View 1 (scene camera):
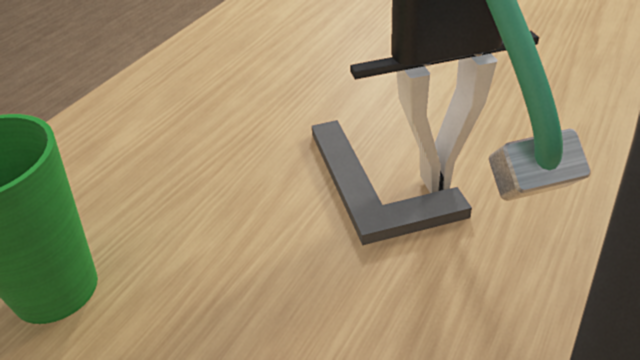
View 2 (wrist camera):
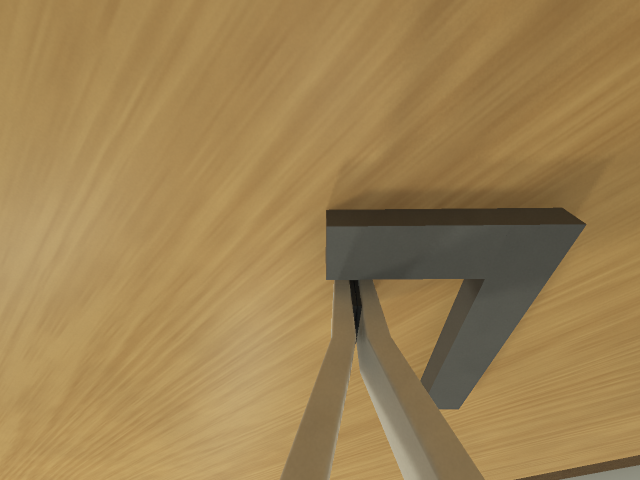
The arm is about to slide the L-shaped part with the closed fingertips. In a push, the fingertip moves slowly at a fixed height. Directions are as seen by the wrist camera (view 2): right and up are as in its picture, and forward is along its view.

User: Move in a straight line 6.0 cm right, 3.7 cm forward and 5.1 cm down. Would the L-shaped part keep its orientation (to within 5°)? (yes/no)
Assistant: no
